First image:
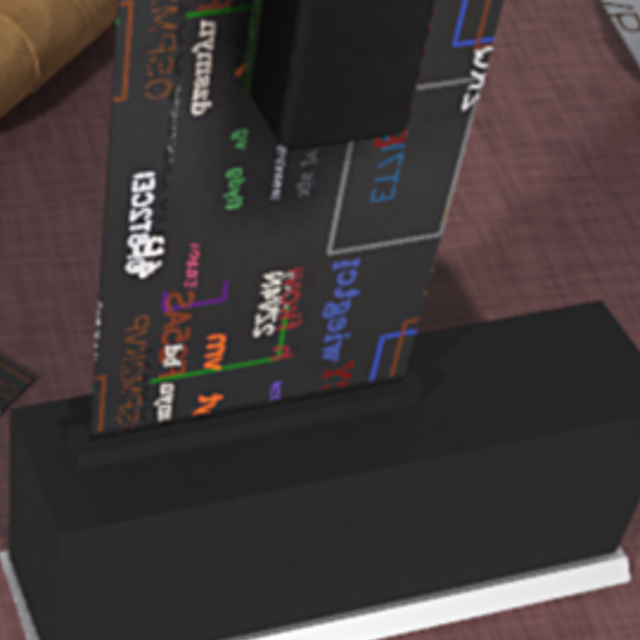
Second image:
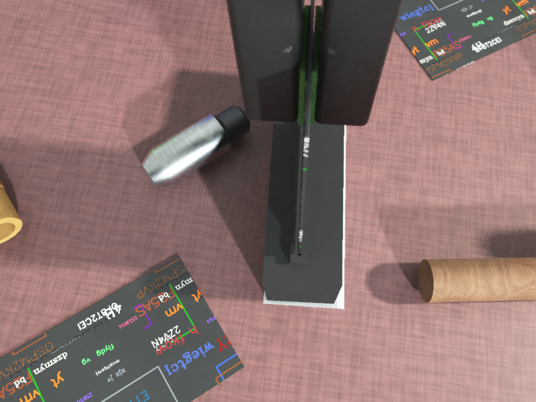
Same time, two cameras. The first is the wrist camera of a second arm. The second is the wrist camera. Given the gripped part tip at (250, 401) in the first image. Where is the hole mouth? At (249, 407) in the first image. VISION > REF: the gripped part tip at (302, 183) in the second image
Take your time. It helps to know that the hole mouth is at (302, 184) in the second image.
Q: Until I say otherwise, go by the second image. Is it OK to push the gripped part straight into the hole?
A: Yes. It's lined up and straight, so slide it straight in.
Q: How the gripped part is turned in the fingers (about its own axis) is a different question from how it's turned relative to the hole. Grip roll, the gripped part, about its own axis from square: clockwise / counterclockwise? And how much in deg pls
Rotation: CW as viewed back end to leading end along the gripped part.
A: counterclockwise, 1°
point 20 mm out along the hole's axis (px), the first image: (265, 312)
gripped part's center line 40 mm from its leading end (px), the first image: (285, 197)
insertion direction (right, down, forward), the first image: [-0.05, 0.62, 0.79]
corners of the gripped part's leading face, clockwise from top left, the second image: (304, 122), (306, 122), (301, 250), (298, 250)
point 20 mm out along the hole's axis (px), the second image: (303, 161)
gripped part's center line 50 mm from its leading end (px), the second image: (306, 112)
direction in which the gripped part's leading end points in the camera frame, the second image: [0.02, 0.36, 0.93]
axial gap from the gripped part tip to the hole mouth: 1 mm
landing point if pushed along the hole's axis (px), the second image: (302, 184)
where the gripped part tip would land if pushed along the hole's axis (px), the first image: (249, 407)
